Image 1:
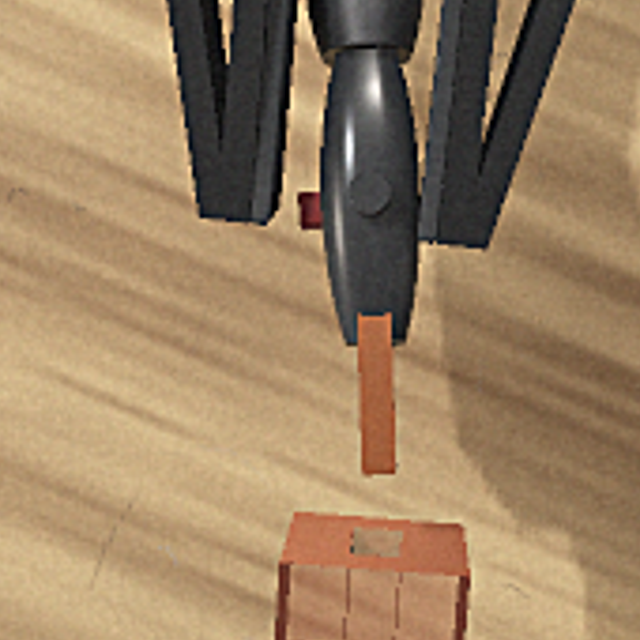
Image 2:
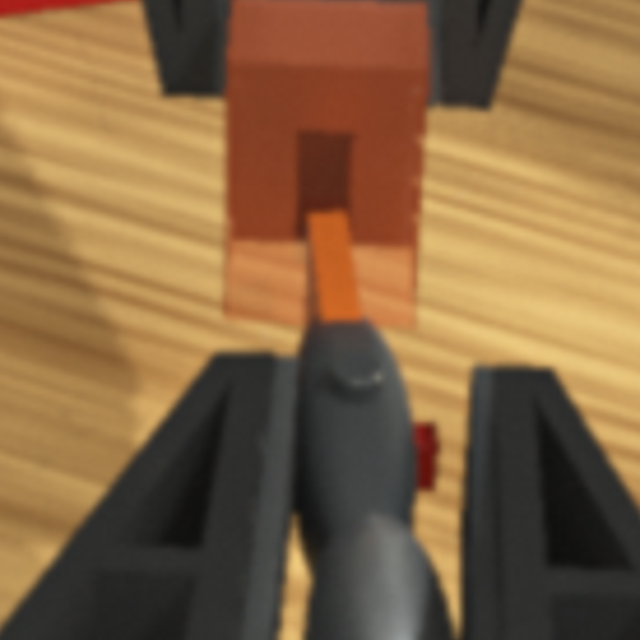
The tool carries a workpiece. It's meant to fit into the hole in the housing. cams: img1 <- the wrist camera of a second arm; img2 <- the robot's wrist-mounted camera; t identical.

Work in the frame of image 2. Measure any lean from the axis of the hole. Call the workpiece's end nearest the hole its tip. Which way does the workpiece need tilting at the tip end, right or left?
Right
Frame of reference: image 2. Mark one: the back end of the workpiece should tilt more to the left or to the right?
left
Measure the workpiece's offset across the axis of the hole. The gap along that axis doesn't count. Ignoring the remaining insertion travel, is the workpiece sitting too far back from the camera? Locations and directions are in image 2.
Yes.
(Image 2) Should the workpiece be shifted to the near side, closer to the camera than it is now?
Yes
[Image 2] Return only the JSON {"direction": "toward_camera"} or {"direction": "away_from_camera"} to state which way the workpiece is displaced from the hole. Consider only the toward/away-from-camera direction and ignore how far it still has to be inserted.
{"direction": "away_from_camera"}
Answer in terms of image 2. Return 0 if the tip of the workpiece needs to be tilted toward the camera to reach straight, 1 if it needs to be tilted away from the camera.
1
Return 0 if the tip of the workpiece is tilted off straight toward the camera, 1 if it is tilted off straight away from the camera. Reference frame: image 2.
0
